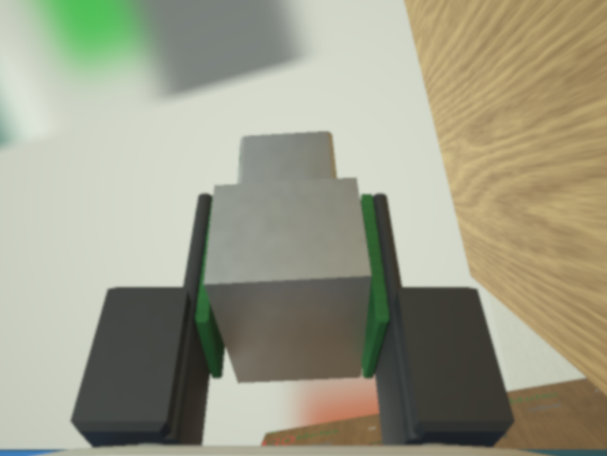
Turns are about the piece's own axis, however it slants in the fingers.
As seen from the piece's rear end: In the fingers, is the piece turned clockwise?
no
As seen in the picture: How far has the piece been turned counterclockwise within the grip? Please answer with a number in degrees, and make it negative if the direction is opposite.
3
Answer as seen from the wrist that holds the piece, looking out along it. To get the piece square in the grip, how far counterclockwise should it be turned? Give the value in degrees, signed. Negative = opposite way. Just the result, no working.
-3
